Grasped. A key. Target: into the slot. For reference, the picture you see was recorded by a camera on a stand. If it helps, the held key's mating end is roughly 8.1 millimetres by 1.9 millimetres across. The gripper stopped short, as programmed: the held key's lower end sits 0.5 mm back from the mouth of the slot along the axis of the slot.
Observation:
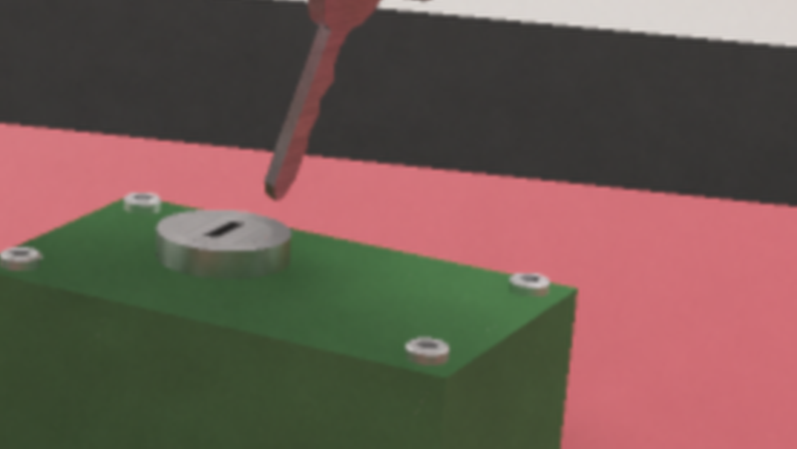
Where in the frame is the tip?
(274, 197)
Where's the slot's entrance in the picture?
(224, 229)
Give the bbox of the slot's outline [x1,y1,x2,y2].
[203, 221, 245, 238]
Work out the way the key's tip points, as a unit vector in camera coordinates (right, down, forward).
[-0.31, 0.82, 0.49]
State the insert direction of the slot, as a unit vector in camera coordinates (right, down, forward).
[-0.04, 0.89, 0.45]
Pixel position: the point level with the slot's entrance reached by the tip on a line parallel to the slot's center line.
(274, 200)
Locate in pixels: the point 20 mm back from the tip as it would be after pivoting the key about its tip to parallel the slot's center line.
(281, 67)
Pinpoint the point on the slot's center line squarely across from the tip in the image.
(224, 226)
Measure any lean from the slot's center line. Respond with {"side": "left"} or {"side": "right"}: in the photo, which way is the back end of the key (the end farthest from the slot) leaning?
{"side": "right"}
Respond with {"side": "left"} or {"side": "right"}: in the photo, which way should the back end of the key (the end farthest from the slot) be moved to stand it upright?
{"side": "left"}
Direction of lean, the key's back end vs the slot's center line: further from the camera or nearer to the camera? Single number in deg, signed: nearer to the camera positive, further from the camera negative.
+3.5
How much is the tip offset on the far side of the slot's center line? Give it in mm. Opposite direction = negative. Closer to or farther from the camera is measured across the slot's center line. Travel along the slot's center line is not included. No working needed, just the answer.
+16.1
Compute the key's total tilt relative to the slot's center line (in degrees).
16.5
